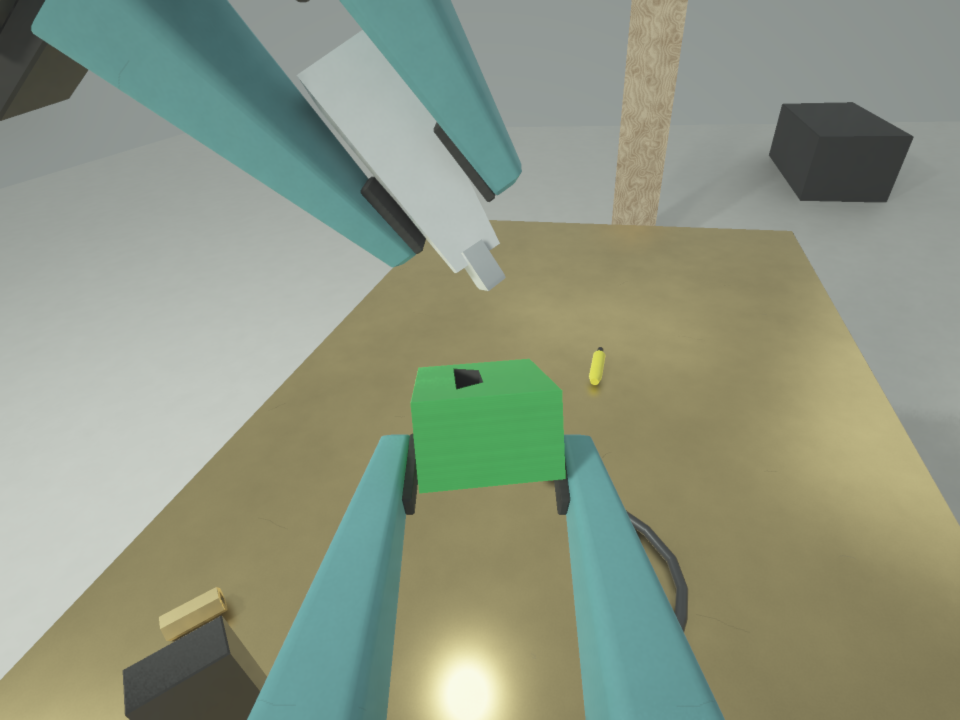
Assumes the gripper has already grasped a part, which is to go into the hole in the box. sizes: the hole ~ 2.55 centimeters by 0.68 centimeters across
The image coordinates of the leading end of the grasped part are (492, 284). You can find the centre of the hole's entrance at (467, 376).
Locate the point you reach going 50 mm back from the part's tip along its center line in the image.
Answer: (367, 92)
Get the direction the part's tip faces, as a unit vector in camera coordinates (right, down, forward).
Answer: [0.55, 0.81, 0.19]
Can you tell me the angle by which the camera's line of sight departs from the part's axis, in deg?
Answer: 85.9 degrees
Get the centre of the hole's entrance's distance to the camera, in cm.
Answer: 12.6 cm
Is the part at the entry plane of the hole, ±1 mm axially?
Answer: no
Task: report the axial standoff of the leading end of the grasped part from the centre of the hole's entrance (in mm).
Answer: 23.0 mm
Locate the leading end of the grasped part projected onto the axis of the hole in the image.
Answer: (461, 285)
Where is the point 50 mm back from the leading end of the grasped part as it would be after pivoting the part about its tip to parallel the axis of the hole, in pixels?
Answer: (478, 54)
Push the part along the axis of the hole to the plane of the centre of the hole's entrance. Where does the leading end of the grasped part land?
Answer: (498, 377)
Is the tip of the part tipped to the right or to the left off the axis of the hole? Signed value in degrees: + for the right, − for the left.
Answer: 29.9
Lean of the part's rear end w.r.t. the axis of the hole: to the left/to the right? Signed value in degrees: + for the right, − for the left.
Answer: -29.9
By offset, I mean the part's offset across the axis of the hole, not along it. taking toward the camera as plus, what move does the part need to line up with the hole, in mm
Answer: -3.2 mm
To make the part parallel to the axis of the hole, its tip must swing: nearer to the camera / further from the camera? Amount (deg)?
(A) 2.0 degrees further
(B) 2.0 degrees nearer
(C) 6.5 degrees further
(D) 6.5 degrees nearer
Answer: B
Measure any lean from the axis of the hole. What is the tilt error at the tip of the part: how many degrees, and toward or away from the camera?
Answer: 2.0° away from the camera
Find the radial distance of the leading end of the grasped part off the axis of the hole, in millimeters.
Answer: 8.3 mm
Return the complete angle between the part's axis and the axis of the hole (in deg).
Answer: 30.0 degrees
